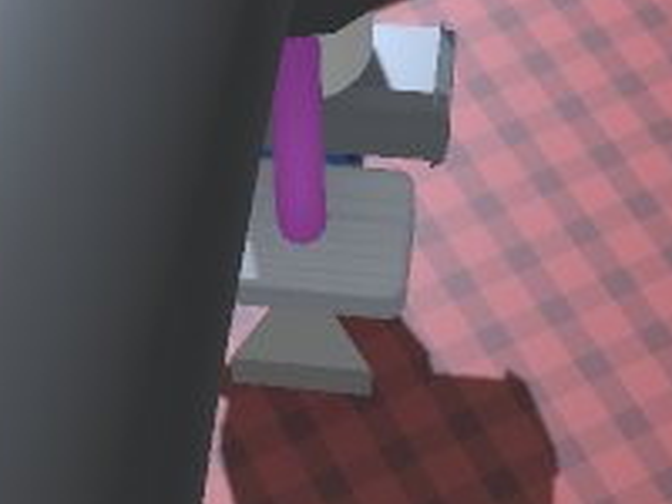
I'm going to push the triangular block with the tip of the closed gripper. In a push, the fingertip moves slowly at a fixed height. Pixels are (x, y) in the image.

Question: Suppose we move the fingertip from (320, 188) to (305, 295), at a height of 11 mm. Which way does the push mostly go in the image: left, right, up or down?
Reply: down

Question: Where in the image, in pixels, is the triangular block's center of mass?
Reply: (302, 344)

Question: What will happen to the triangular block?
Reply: It slides along with almost no turn.
